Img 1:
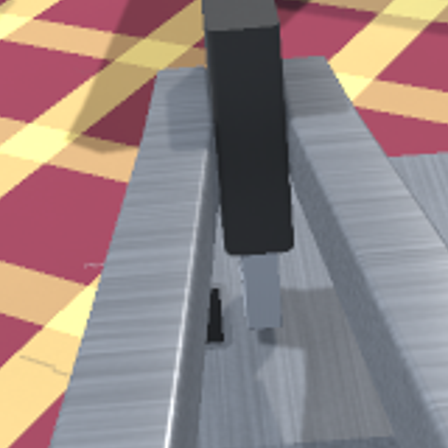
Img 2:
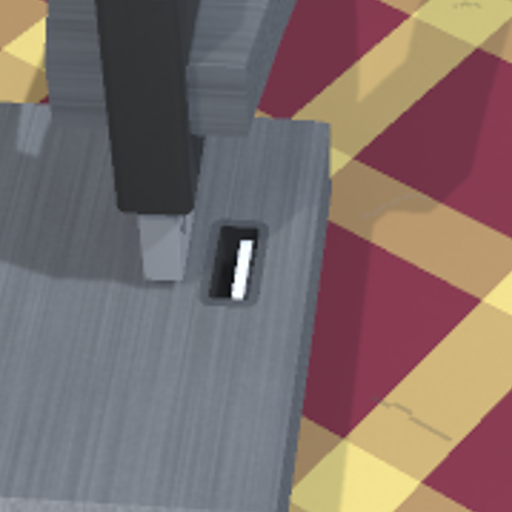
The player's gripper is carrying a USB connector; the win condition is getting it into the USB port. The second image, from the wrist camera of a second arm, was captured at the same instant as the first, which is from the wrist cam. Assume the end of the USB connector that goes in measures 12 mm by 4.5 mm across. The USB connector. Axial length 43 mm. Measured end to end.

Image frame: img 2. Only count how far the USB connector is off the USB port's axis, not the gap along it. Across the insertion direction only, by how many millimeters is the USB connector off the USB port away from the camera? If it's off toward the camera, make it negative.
+1.8 mm

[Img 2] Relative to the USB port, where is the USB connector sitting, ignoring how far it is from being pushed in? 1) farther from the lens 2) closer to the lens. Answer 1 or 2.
1
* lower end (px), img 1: (261, 302)
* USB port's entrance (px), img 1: (203, 316)
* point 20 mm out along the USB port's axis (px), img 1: (191, 181)
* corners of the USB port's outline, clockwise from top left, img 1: (184, 290), (219, 288), (224, 342), (186, 345)
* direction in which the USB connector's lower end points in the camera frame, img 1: [0.09, 0.93, 0.35]
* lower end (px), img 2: (169, 245)
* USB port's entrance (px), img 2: (234, 262)
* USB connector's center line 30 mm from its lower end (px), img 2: (152, 43)
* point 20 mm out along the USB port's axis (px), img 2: (226, 133)
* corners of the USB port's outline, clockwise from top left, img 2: (220, 225), (260, 228), (248, 300), (207, 298)
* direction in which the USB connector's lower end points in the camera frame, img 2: [-0.04, 0.65, 0.76]
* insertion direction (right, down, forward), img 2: [-0.04, 0.65, 0.76]
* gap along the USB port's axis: 1.7 mm
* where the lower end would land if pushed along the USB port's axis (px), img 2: (170, 256)
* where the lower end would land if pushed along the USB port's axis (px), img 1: (262, 313)

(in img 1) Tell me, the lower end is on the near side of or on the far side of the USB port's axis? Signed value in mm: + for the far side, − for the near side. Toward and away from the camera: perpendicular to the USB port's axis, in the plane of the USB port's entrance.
-0.4

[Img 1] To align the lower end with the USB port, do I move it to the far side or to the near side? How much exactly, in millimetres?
far side, 0.4 mm
